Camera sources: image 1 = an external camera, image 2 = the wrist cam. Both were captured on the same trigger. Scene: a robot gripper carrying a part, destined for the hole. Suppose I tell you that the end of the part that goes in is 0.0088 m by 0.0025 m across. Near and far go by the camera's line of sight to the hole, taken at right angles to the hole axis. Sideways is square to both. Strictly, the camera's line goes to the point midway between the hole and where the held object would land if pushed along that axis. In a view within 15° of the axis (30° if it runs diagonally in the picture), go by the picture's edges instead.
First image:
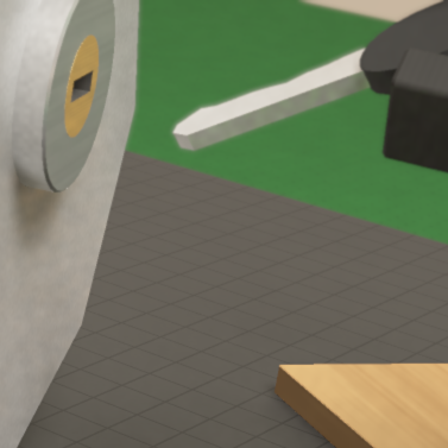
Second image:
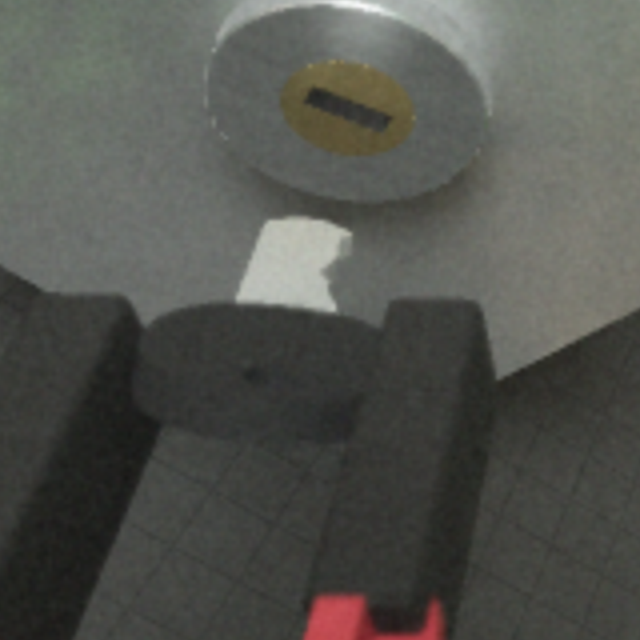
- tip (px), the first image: (178, 136)
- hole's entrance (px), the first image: (81, 86)
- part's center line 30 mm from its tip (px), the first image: (378, 62)
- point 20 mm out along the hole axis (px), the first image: (218, 112)
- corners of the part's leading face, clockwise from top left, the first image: (177, 124), (185, 139), (180, 147), (172, 132)
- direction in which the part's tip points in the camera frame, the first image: [-0.80, 0.27, 0.54]
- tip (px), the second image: (310, 230)
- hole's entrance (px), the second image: (348, 110)
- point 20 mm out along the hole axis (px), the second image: (313, 239)
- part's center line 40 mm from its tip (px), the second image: (272, 378)
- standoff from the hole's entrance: 15 mm
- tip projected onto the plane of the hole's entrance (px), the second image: (336, 135)
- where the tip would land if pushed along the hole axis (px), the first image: (78, 116)

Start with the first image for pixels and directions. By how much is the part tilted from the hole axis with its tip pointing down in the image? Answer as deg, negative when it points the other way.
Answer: 29

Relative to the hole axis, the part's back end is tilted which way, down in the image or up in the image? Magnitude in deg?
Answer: up, 29°

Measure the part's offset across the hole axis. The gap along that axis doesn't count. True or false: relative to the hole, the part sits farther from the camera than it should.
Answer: True

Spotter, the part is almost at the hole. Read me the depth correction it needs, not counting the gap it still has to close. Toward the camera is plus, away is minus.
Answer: +1 mm

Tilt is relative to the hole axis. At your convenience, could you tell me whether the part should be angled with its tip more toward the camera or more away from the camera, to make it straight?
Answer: Toward

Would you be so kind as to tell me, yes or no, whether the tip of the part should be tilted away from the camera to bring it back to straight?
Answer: No

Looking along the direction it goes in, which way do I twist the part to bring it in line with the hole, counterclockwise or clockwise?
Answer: Twist it 15° clockwise.

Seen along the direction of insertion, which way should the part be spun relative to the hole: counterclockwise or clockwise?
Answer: It should be spun clockwise.

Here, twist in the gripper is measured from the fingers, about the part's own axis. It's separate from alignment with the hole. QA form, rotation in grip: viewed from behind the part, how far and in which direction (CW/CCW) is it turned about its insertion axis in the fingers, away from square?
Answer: 12° CW
